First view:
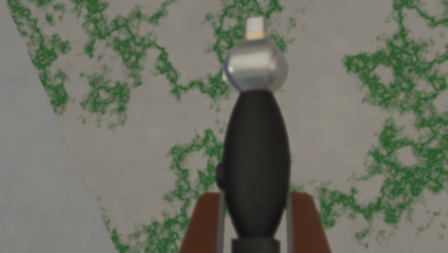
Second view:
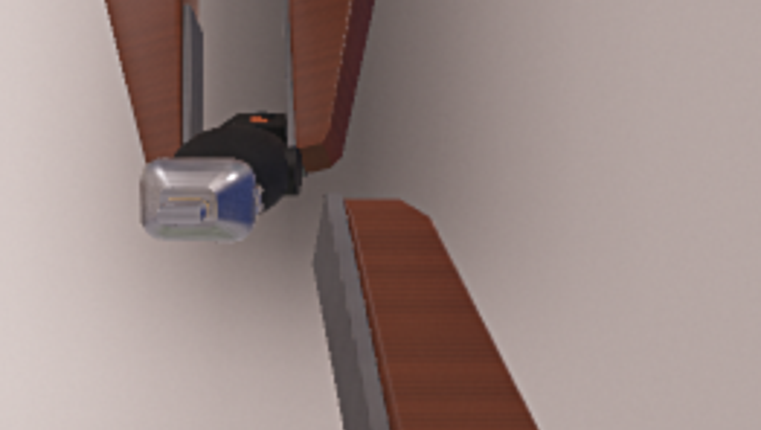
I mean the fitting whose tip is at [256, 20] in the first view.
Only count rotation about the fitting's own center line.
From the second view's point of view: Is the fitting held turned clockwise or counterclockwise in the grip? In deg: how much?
15° clockwise

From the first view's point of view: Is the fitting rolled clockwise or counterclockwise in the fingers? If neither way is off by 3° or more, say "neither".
Counterclockwise

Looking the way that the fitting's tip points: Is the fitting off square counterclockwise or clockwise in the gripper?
Counterclockwise
